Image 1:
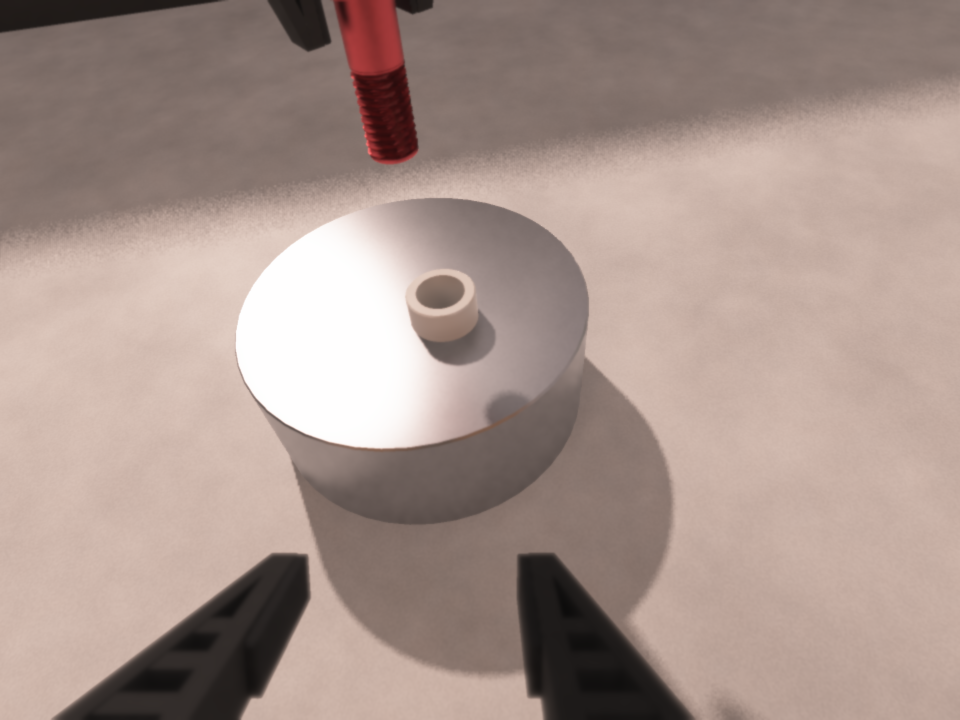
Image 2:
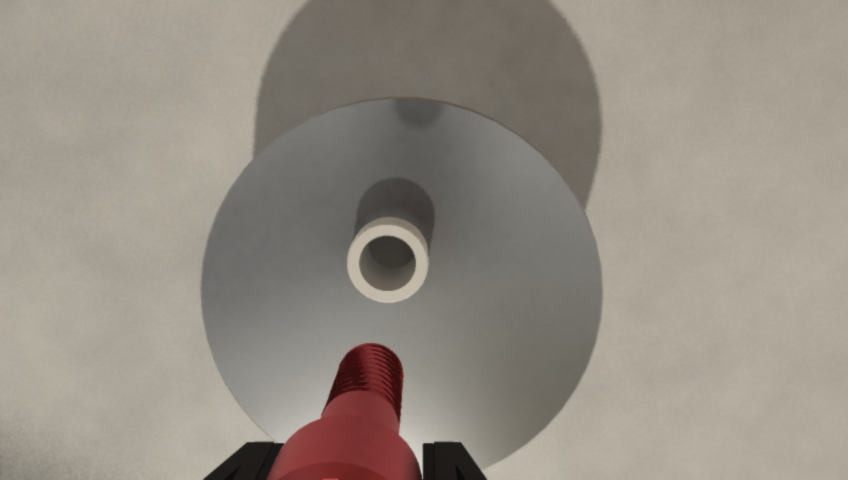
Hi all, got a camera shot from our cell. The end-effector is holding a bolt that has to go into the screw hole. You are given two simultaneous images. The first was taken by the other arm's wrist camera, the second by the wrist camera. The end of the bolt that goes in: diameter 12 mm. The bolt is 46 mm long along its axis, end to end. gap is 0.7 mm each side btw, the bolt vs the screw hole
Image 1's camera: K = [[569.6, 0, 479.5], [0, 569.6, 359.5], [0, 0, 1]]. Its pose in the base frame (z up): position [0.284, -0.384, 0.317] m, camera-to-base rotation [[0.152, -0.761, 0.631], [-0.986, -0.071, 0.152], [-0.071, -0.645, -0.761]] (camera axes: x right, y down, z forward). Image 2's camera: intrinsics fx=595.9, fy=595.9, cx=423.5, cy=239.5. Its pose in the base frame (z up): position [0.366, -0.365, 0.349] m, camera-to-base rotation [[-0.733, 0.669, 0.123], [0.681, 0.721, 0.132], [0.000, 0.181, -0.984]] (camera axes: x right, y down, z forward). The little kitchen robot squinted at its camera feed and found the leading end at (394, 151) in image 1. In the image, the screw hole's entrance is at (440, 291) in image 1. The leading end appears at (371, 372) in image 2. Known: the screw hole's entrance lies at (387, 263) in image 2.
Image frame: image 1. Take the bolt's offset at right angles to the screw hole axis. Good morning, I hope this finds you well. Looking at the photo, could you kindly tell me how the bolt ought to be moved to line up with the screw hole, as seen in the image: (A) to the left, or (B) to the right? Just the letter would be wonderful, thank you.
B
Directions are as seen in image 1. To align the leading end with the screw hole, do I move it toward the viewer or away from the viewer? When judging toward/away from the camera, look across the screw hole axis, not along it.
Toward
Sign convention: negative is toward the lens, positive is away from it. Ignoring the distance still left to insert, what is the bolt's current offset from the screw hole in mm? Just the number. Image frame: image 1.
11
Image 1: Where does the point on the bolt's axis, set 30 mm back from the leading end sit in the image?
(366, 9)
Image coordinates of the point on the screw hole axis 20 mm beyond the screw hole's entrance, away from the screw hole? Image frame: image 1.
(430, 231)
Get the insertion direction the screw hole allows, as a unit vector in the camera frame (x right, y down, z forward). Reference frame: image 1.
[0.07, 0.64, 0.76]
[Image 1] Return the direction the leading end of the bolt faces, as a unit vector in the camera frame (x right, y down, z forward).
[0.07, 0.64, 0.76]
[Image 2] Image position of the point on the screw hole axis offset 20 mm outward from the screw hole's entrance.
(381, 285)
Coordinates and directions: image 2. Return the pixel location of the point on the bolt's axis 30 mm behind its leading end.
(351, 464)
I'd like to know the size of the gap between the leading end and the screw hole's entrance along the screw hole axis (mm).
36 mm
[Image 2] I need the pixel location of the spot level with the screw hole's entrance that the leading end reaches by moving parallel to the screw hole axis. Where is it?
(384, 312)
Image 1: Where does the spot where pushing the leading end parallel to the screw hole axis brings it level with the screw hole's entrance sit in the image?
(417, 268)
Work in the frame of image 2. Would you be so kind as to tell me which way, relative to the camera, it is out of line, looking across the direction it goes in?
Away from the camera
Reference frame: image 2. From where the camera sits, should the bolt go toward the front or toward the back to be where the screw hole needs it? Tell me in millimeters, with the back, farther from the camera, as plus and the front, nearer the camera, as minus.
-12 mm
